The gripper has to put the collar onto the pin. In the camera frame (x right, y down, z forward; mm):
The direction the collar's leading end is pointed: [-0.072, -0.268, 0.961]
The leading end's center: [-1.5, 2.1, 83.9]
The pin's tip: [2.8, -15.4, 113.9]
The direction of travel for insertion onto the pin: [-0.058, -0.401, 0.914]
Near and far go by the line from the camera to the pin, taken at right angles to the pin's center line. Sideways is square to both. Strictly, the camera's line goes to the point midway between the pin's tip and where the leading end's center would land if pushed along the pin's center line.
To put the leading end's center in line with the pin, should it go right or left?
Right

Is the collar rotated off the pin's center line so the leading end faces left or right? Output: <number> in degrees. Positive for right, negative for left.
-2

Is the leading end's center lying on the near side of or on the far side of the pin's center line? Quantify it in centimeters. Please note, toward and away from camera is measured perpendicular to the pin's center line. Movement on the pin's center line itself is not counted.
0.28 cm to the far side

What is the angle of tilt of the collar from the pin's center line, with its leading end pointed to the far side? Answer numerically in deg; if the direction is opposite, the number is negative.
8
